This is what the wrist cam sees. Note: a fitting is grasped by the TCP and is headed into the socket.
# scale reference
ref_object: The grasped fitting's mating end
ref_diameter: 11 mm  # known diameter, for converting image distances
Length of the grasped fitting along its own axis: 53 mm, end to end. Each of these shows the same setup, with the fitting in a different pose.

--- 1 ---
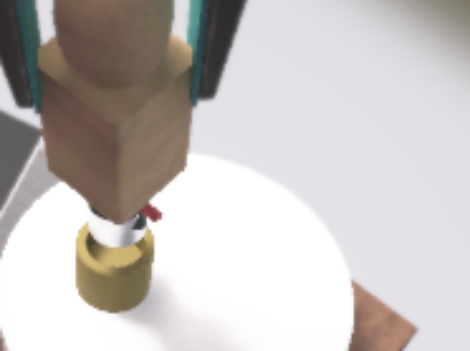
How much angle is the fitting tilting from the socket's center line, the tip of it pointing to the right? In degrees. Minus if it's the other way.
+3

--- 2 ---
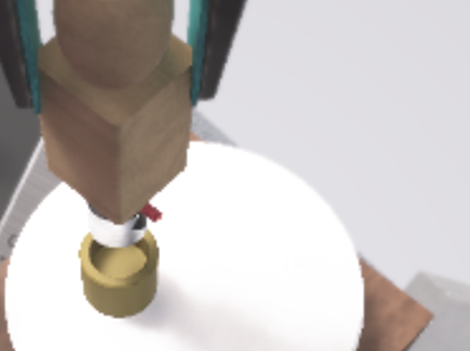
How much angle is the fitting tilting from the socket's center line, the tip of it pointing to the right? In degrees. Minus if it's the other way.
0

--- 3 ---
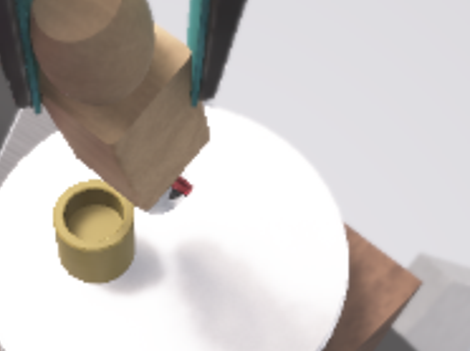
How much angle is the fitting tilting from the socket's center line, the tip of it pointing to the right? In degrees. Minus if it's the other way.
+13

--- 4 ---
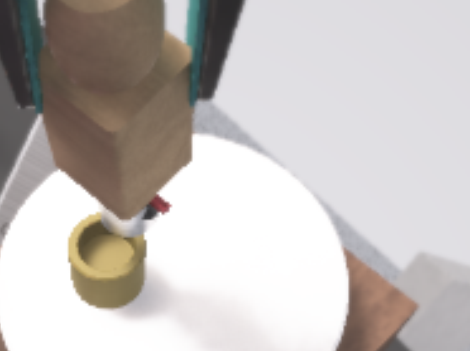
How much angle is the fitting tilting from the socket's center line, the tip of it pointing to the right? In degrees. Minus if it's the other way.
+4
